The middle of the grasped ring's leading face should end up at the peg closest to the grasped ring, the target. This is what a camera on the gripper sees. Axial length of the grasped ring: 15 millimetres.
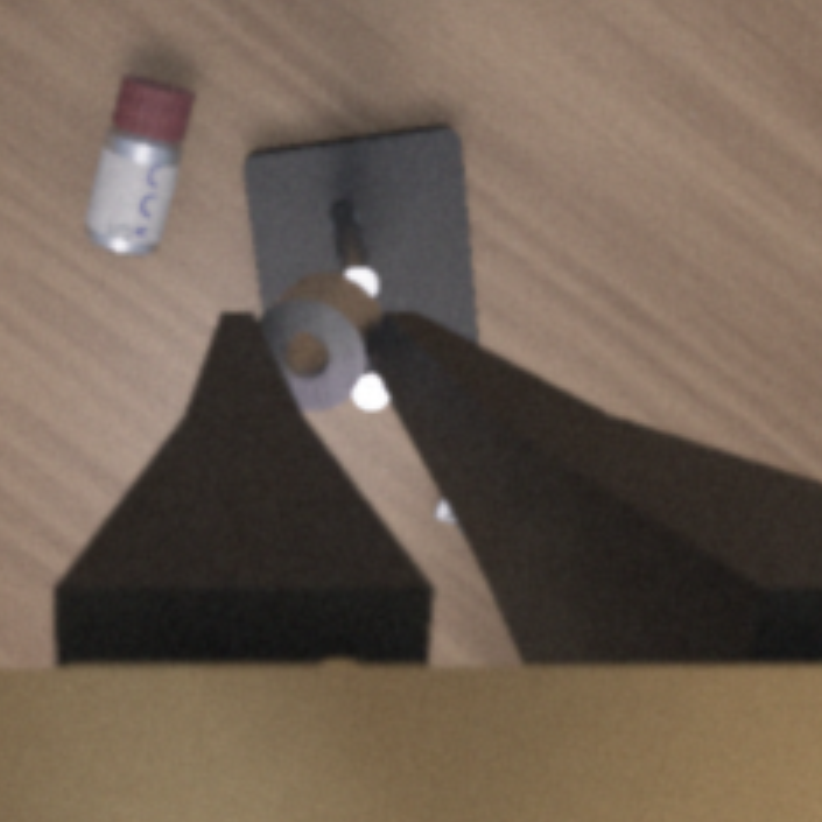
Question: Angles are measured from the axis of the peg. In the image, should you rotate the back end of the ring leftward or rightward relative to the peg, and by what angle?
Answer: Rightward, 16°
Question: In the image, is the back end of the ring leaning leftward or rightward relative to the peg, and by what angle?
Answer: Leftward, 16°
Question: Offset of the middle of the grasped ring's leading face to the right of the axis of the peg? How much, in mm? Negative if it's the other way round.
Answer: -6
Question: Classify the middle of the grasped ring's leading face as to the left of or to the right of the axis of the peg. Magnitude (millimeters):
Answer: Left, 6 mm
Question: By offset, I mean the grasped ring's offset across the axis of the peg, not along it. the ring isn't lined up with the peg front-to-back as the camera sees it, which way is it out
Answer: forward, toward the camera
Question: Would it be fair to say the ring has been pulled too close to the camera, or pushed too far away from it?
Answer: pulled
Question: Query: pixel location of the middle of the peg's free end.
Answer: [359, 285]
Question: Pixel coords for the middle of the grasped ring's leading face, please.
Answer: [330, 323]
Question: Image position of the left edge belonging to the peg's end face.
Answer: [341, 287]
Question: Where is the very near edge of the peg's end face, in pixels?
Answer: [356, 268]
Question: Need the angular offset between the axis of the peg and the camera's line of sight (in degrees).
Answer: 17 degrees
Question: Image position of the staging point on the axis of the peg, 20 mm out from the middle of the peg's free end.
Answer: [366, 317]
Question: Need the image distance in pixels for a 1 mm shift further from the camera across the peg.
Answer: 5.0
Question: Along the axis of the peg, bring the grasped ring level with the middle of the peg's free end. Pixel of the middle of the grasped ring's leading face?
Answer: [324, 273]
